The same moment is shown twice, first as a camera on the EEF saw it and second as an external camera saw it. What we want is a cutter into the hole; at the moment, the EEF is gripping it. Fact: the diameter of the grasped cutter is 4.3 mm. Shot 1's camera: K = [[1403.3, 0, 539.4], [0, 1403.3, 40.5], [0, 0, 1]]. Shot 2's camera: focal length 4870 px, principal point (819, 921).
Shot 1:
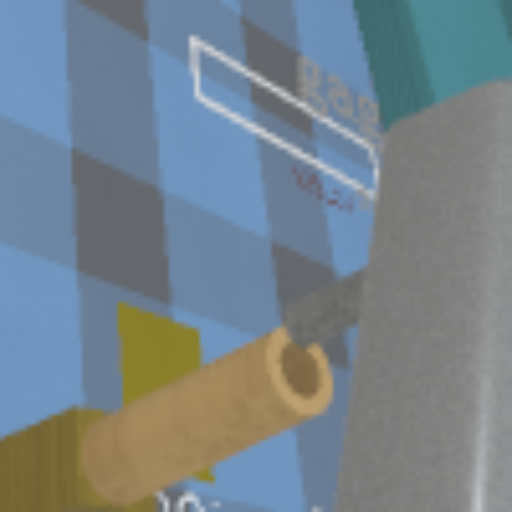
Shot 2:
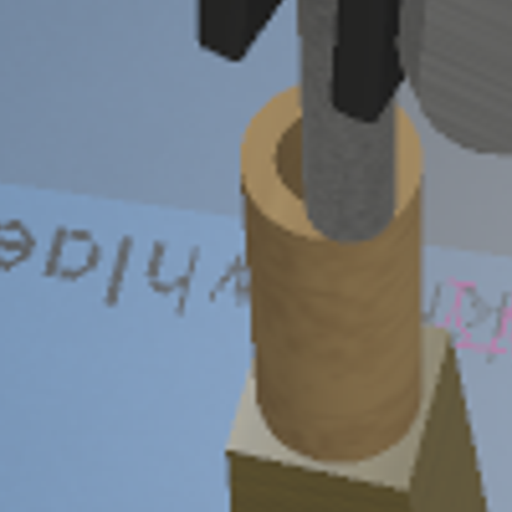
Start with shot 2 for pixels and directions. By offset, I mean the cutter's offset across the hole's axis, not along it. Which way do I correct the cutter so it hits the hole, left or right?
left

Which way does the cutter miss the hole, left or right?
right

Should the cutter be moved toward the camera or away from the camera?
away from the camera

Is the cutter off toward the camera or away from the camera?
toward the camera

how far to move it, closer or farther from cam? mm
farther, 3.5 mm
